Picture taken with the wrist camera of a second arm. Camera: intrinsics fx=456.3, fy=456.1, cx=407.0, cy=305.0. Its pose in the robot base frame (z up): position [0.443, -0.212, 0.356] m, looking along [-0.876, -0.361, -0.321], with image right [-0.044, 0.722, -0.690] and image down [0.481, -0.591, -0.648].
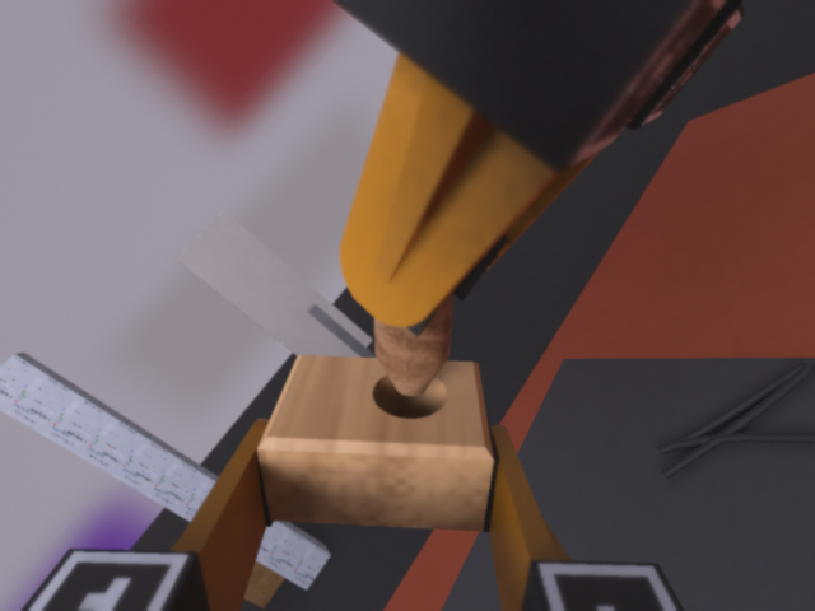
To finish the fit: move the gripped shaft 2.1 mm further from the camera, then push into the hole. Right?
Not yet. That move goes the wrong way. Move the gripped shaft 2.1 mm nearer to the camera. Then guide it straight in.
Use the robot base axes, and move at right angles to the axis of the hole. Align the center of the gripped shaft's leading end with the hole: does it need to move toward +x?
yes
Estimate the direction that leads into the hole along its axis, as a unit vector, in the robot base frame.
[0.00, -0.70, -0.71]
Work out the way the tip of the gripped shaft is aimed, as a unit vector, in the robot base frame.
[0.00, -0.70, -0.71]
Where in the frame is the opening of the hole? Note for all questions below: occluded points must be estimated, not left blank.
(410, 392)
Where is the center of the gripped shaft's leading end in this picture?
(411, 385)
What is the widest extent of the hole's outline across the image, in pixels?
75 px
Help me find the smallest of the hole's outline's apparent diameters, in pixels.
48 px
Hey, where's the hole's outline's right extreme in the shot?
(447, 393)
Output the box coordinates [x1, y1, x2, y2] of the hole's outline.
[372, 370, 447, 418]
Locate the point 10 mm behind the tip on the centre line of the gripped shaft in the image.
(412, 346)
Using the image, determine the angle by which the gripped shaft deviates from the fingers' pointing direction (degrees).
28.2°
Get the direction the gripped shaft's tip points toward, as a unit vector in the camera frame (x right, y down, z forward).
[-0.02, 0.88, 0.48]
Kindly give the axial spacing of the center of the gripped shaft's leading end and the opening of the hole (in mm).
0.1 mm
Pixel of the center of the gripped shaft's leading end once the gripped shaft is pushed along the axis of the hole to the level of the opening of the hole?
(411, 386)
